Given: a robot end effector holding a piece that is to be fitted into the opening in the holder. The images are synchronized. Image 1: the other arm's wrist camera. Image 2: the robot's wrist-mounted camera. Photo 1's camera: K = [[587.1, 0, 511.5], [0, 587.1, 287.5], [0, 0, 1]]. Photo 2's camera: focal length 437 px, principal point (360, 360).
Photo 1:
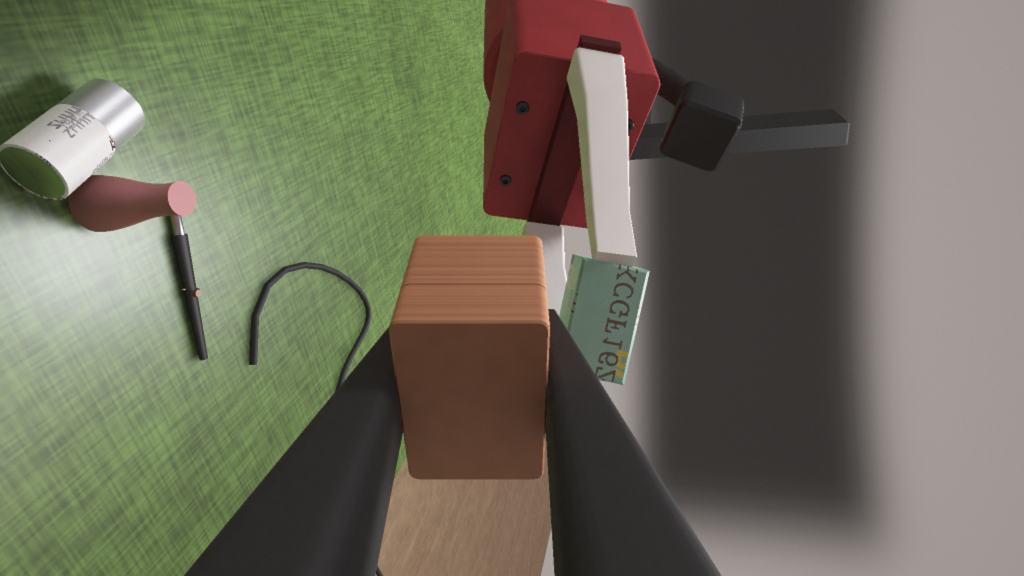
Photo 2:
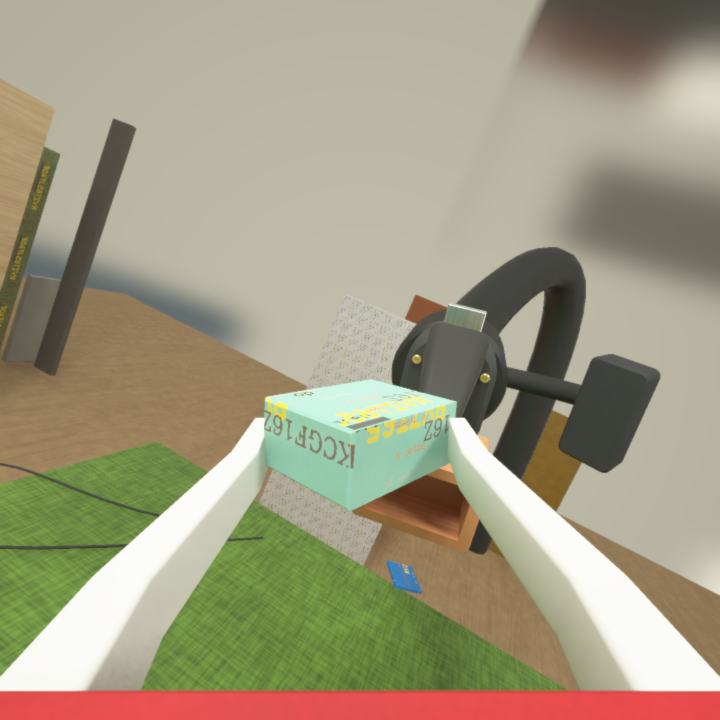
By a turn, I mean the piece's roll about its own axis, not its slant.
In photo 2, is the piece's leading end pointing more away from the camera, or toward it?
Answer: Away
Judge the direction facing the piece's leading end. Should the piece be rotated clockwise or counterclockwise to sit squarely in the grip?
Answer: Clockwise
